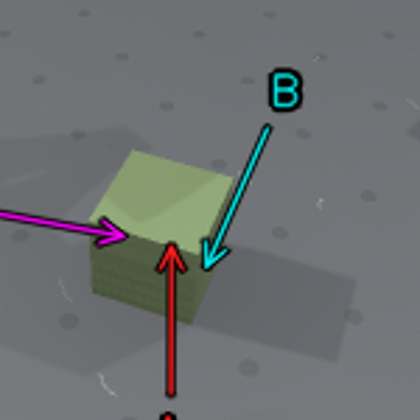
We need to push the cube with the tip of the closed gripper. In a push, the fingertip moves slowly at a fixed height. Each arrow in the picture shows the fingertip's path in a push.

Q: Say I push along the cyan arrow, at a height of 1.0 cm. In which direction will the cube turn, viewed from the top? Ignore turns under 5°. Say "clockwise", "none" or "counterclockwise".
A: clockwise
